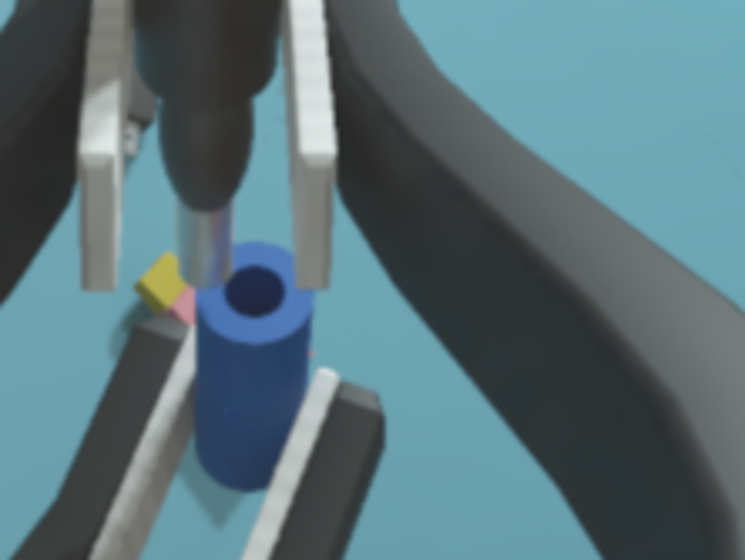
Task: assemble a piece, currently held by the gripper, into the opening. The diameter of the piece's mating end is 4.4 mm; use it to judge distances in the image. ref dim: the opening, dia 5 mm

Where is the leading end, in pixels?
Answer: [205, 267]
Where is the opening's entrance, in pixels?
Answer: [254, 291]
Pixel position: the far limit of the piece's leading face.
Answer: [206, 244]
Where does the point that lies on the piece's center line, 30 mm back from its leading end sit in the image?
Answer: [207, 18]
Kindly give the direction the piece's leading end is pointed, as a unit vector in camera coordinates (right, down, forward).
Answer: [-0.05, 0.69, 0.72]
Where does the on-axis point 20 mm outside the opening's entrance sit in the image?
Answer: [260, 138]
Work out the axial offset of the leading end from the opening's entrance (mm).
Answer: 3.7 mm
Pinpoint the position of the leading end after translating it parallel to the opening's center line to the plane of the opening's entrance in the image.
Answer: [205, 294]
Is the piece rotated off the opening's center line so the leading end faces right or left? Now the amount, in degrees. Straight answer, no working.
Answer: 0°
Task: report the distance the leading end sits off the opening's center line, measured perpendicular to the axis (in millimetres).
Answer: 4.0 mm
